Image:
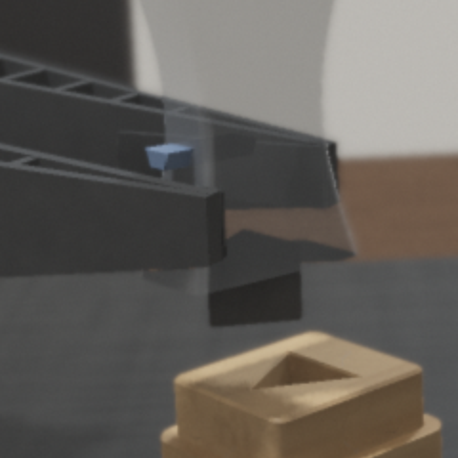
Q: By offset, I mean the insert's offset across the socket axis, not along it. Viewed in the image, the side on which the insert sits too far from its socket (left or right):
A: Left
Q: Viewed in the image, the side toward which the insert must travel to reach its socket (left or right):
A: Right
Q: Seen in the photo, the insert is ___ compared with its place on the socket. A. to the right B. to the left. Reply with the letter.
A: B
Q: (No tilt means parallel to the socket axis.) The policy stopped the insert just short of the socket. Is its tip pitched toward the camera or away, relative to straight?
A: Its tip is pitched toward the camera.
